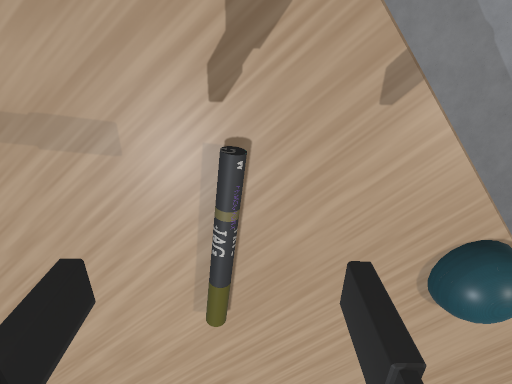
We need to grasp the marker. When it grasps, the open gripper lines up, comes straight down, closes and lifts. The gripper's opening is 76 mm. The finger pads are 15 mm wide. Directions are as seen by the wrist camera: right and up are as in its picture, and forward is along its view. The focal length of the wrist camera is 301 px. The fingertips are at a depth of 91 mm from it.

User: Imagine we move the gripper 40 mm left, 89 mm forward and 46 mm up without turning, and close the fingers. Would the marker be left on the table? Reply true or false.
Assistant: true

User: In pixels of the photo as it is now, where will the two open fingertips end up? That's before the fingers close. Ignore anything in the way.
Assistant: (104, 159) and (232, 161)

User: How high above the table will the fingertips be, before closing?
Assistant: 8 mm

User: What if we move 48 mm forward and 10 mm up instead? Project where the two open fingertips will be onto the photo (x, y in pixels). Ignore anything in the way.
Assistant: (148, 228) and (312, 230)

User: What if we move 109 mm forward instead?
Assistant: (181, 232) and (295, 233)

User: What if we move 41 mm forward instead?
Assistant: (142, 253) and (315, 254)
